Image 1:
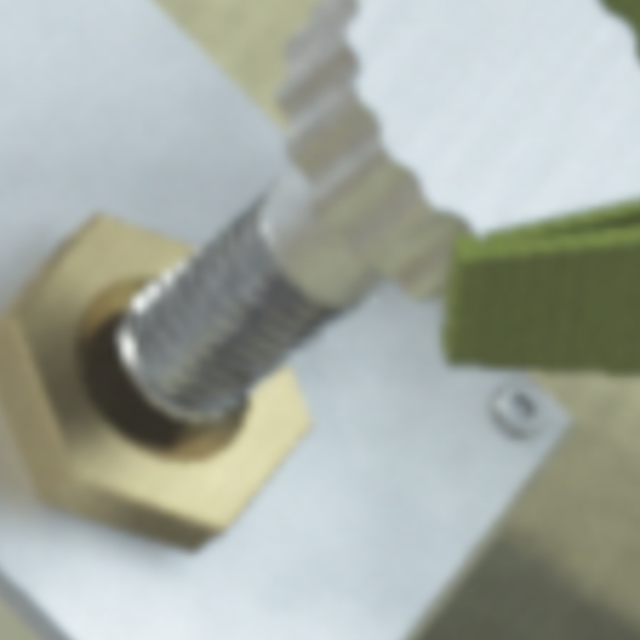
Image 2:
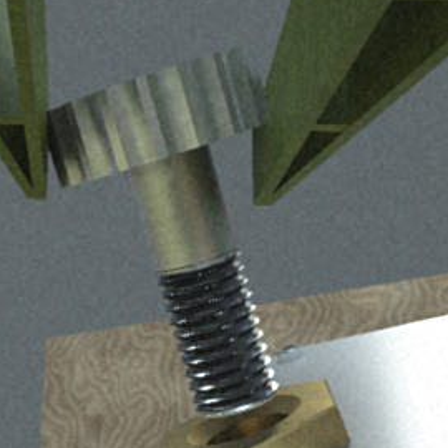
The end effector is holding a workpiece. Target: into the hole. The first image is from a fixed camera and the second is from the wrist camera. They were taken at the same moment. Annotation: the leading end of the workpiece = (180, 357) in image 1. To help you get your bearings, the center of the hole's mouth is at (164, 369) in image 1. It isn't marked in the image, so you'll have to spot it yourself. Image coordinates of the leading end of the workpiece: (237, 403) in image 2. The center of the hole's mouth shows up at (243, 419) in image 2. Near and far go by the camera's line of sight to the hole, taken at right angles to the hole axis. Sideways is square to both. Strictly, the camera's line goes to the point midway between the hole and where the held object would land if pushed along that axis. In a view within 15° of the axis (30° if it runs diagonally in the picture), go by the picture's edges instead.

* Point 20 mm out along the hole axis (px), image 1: (297, 272)
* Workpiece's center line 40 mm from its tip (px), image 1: (470, 122)
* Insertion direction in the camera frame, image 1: [-0.38, 0.34, 0.86]
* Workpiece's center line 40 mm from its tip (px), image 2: (155, 120)
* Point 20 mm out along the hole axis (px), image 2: (192, 286)
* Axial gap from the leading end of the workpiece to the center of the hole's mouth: 2.5 mm
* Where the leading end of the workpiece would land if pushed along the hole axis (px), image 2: (243, 419)
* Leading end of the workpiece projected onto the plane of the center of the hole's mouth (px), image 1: (164, 369)
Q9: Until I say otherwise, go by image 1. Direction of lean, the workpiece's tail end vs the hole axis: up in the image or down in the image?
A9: Up
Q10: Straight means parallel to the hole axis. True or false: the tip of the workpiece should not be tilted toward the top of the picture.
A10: False
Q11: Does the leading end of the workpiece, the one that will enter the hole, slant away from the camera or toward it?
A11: toward
